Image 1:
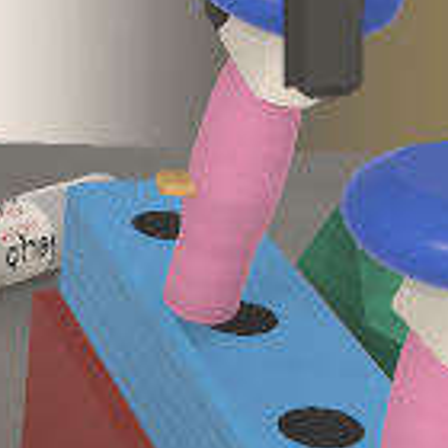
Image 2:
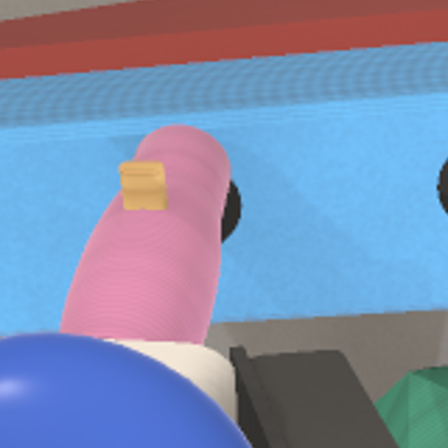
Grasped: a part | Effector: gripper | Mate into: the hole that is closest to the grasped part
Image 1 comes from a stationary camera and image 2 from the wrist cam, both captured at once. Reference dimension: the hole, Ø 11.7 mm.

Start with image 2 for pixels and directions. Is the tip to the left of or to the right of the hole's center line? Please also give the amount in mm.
left, 0.5 mm
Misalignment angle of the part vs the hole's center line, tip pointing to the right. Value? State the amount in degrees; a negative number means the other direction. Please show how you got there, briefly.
Tip at [182, 166]
30 mm back along its center line: [134, 320]
If it were straight, that would be at [193, 294]
The difference has a component of 61.2 px to the left
At about 11.03 px/mm, that's 61.2 / 11.03 = 5.5 mm
Its back end leans asin(5.5 / 30) = 11° that way, so its tip points to the right
Final answer: 11
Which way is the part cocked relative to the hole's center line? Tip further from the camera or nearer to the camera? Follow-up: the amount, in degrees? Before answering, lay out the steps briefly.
Tip at [182, 166]
30 mm back along its center line: [134, 320]
If it were straight, that would be at [193, 294]
The difference has a component of 26.9 px further from the camera
At about 9.96 px/mm, that's 26.9 / 9.96 = 2.7 mm
Its back end leans asin(2.7 / 30) = 5° that way, so its tip points nearer to the camera
Final answer: nearer, 5 degrees
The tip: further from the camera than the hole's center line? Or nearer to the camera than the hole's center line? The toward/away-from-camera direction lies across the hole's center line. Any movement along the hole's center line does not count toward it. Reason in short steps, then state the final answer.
Image 2: tip at [182, 166], hole at [190, 206]
Image 1: tip at [199, 302], hole at [238, 317]
Let g be the gap along the axis, d the offset away from image 2's camera, and s the offset to the right in image 2
s ≈ -0.5 mm
In image 2 it looks -4.5 mm out along the axis: 0.41 g + 0.91 d = -4.5
In image 1 it looks 1.6 mm out along the axis: 0.91 g + 0.15 d + 0.4 s = 1.6
Solving: g = 3.0 mm, d = -6.3 mm
Final answer: nearer
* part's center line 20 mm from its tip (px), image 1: [233, 186]
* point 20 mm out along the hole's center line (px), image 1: [252, 190]
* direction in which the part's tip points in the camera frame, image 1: [-0.28, 0.84, 0.47]
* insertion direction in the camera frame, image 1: [-0.13, 0.93, 0.36]
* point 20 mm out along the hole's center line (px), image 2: [198, 288]
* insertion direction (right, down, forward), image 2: [0.10, -0.25, 0.96]
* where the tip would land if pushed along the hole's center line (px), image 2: [182, 156]
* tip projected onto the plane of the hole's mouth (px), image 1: [197, 321]
